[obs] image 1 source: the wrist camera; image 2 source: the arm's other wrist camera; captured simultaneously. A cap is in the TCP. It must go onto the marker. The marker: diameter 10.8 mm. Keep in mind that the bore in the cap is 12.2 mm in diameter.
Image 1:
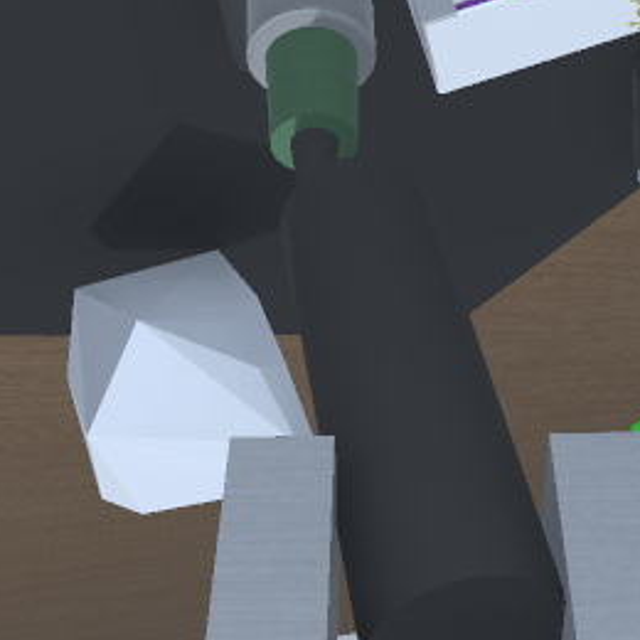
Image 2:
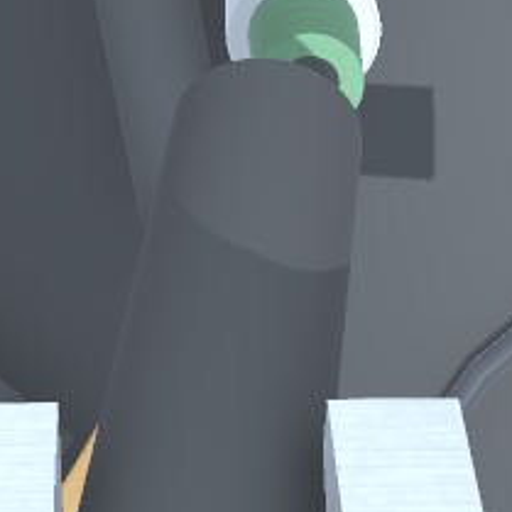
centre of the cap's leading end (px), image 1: [355, 217]
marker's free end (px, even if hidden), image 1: [316, 204]
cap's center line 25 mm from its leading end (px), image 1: [398, 378]
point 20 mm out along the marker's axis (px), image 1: [321, 363]
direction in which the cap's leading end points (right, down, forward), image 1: [-0.18, -0.60, 0.78]
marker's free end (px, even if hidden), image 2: [314, 121]
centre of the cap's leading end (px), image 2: [267, 133]
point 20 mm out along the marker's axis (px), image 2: [328, 225]
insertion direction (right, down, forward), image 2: [0.05, -0.41, 0.91]
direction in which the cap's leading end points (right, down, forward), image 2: [0.16, -0.62, 0.77]
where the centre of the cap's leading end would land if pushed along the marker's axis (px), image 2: [266, 123]
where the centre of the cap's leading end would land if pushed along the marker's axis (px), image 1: [354, 201]
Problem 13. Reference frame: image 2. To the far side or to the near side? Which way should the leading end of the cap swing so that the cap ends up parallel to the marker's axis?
far side
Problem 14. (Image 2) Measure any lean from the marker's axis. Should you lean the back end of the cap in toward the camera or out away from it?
toward
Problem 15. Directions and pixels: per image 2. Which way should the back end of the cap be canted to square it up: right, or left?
It should be canted right.
